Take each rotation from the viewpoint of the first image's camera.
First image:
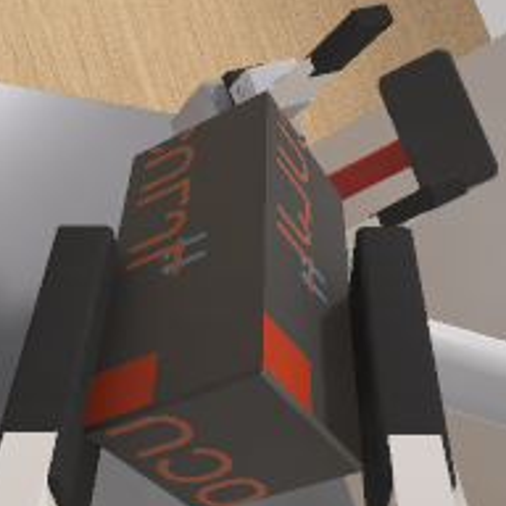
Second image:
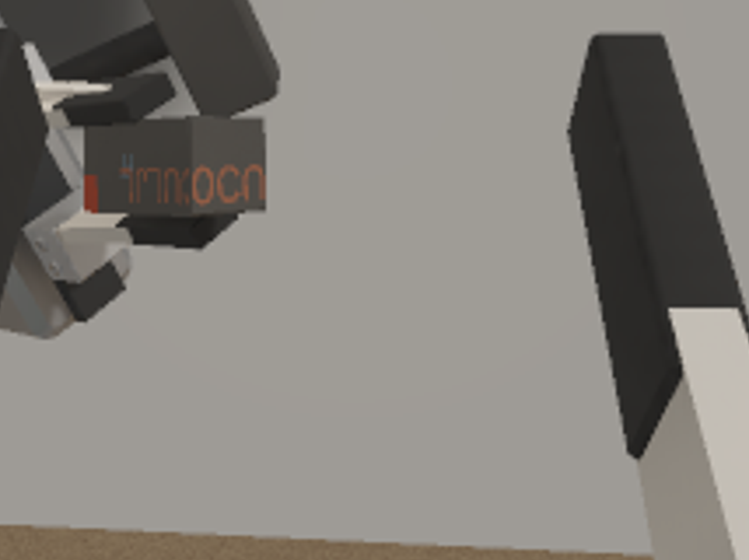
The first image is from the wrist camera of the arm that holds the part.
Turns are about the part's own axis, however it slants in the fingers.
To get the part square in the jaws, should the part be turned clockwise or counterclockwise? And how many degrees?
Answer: 31° clockwise
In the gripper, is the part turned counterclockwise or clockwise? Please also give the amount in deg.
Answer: 31° counterclockwise
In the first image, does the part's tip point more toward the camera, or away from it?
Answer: away
